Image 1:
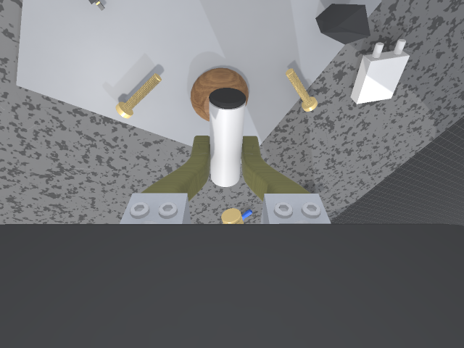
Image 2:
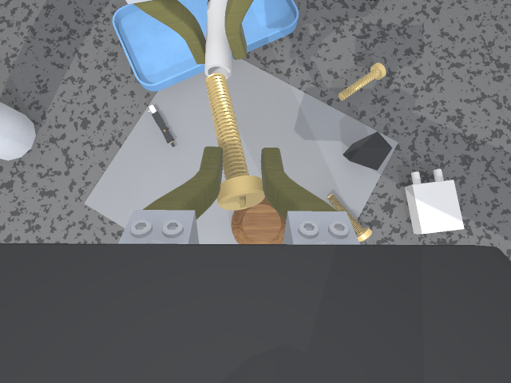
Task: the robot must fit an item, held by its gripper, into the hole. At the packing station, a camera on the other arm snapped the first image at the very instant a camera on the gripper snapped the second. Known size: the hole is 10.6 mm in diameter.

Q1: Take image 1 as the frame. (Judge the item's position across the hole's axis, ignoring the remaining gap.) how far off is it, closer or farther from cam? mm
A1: closer, 13 mm
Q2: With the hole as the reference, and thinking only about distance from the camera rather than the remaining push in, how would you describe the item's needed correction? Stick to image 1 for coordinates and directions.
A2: Further from the camera
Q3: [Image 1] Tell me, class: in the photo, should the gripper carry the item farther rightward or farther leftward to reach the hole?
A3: It should carry it farther leftward.
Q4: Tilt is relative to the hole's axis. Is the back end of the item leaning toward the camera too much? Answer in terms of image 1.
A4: Yes
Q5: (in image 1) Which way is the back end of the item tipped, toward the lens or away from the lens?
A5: Toward the lens
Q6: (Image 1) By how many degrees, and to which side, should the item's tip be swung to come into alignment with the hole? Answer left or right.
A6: 15 degrees, right
